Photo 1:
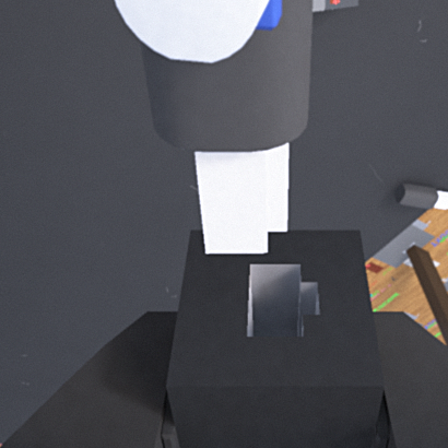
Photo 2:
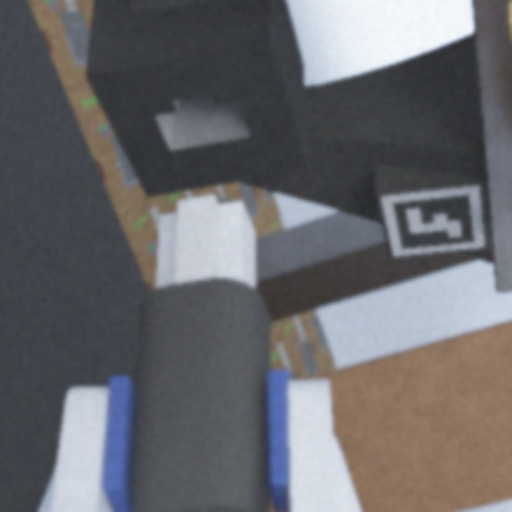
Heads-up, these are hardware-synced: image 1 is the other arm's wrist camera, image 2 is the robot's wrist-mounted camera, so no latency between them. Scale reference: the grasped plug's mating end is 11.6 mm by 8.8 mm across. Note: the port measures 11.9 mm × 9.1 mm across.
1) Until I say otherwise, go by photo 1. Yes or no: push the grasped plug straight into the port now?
No. Shift the grasped plug 4.2 mm right. Then guide it straight in.
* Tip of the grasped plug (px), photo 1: (238, 217)
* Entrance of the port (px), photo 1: (275, 298)
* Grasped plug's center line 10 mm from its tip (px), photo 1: (234, 147)
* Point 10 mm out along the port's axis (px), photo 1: (275, 244)
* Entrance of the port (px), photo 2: (203, 126)
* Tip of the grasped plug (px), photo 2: (208, 222)
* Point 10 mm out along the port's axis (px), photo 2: (201, 179)
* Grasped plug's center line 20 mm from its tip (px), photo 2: (205, 342)
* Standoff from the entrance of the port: 14.2 mm
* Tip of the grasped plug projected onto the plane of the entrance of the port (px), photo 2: (209, 147)
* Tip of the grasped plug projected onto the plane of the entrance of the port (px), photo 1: (243, 296)
